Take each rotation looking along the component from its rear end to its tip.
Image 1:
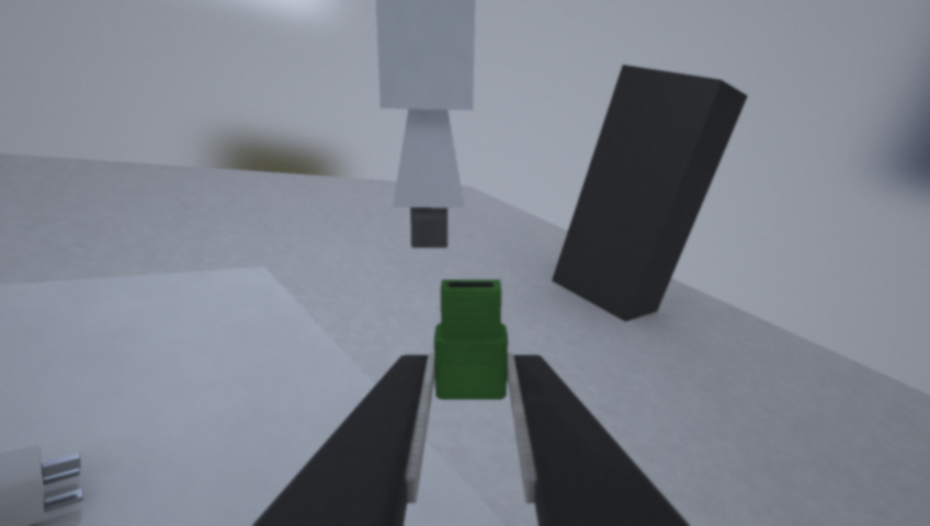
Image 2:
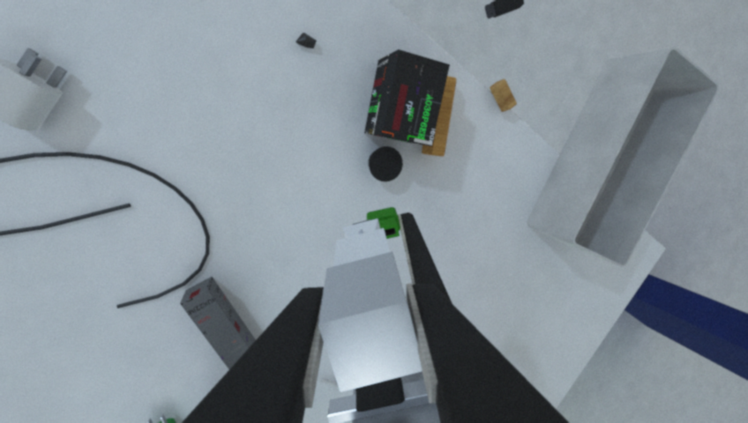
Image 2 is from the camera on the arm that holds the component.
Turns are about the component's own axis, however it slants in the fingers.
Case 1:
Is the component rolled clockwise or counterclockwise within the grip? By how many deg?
13° counterclockwise
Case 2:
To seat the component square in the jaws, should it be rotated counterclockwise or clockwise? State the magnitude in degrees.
13° clockwise
